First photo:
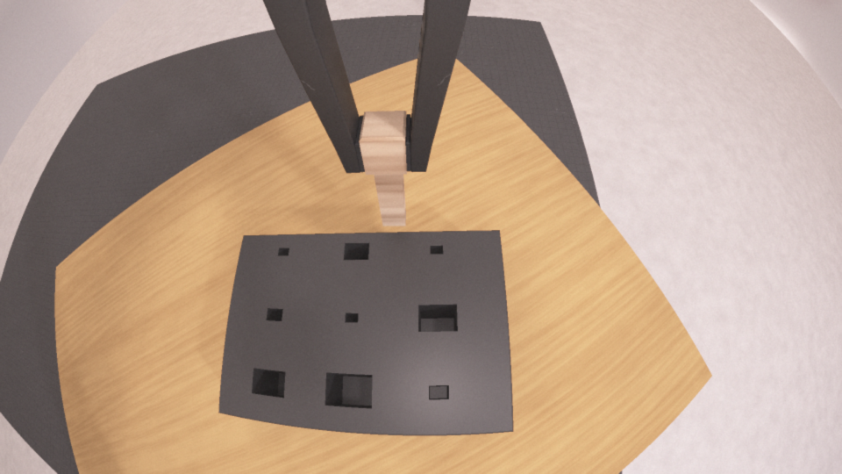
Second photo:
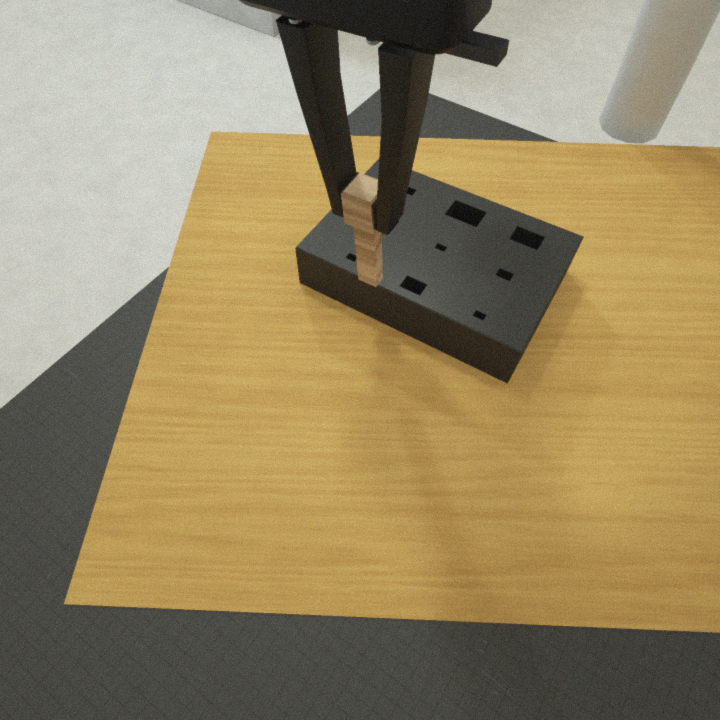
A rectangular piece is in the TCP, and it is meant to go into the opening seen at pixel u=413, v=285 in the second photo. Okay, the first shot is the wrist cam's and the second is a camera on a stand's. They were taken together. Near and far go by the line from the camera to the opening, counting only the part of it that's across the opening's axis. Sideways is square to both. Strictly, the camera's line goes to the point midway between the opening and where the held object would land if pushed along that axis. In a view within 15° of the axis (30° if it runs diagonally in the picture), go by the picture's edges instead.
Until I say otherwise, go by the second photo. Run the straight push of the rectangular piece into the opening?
No. Tilt the rectangular piece's upper end 3.6 deg to the right and 2.1 deg away from the viewer, pivoting on its lower end. Move the rectangular piece 27.3 mm to the right and 4.3 mm away from the viewer. Then guide it straight in.
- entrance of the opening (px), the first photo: (356, 251)
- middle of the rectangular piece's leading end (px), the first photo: (394, 219)
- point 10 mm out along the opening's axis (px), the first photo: (352, 243)
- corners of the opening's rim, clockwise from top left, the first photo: (345, 243), (369, 242), (368, 259), (343, 259)
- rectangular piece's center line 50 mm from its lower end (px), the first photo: (387, 160)
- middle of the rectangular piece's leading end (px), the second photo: (370, 278)
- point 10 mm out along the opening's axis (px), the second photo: (414, 274)
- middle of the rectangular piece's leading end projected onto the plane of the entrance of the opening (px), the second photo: (370, 286)
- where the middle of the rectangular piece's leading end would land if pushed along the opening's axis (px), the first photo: (396, 226)
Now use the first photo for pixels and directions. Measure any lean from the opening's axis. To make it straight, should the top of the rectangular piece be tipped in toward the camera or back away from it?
It should be tipped 2.4 degrees in toward the camera.
